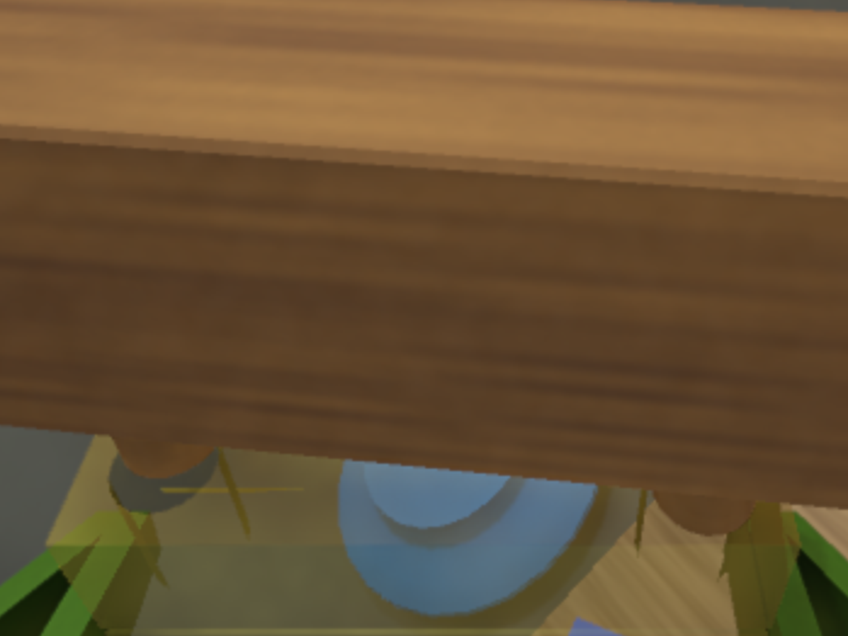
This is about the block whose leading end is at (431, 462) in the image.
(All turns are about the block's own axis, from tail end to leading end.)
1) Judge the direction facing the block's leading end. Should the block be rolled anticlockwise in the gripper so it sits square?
yes

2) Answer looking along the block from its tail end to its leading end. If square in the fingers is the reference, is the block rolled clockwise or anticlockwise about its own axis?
anticlockwise

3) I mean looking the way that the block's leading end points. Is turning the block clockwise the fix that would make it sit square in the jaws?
yes
